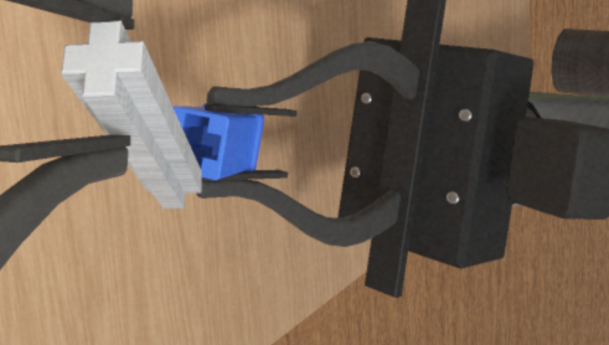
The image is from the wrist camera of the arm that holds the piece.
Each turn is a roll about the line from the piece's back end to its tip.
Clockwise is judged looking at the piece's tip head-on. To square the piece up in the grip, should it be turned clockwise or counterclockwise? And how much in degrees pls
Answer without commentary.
3 degrees counterclockwise
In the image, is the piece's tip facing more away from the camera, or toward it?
away
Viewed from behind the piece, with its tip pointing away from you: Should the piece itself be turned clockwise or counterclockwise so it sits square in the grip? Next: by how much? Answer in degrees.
3 degrees clockwise
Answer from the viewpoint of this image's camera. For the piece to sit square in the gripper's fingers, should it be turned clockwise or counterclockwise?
clockwise
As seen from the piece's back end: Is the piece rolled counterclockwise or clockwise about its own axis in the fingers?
counterclockwise
